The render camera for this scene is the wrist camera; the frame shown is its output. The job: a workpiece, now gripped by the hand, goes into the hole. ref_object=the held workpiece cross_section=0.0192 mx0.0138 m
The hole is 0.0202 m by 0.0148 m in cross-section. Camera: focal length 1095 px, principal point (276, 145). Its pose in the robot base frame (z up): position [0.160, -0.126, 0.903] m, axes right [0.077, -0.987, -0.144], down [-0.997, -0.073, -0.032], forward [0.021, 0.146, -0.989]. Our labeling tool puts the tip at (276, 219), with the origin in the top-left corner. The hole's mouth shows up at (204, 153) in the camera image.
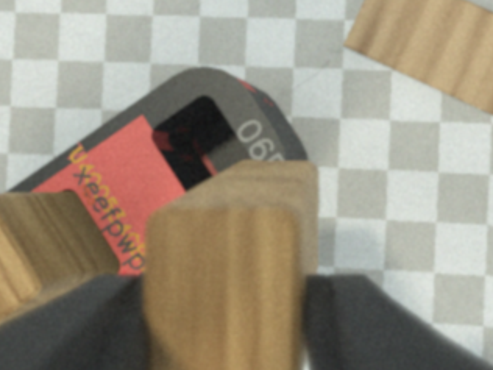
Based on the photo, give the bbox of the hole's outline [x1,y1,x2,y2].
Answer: [146, 90, 263, 217]
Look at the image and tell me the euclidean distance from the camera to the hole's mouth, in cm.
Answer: 21.6 cm
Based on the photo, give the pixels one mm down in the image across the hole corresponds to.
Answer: 5.1
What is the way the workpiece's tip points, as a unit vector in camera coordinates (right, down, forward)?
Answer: [0.06, -0.04, 1.00]
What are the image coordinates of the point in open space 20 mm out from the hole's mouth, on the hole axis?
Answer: (181, 151)
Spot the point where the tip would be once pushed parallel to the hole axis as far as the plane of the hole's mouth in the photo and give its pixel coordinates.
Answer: (302, 213)
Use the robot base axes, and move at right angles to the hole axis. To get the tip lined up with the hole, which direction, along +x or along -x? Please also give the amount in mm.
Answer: +x, 10.0 mm
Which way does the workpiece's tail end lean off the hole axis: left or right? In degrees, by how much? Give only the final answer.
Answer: Right, 5 deg
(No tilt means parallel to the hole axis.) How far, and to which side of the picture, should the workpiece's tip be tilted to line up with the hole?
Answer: 5° to the right
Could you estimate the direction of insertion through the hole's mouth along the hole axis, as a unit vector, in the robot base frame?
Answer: [0.00, 0.00, -1.00]
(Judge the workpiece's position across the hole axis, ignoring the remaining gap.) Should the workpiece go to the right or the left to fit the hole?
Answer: It should go to the left.
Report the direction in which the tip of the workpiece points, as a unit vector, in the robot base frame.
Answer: [0.06, 0.09, -0.99]
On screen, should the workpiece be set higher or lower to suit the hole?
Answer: higher
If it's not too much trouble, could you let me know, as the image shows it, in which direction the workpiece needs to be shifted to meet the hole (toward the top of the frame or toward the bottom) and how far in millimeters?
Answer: Toward the top of the frame, 11.6 mm
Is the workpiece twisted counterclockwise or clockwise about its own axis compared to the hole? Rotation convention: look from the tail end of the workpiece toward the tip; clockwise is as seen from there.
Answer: Clockwise
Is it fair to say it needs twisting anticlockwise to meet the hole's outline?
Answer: Yes
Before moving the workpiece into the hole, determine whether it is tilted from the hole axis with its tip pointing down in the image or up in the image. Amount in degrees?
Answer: Up, 4 deg
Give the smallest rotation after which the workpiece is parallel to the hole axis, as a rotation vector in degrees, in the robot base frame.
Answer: [-5, 4, 0]
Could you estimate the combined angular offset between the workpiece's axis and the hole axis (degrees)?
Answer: 6 deg
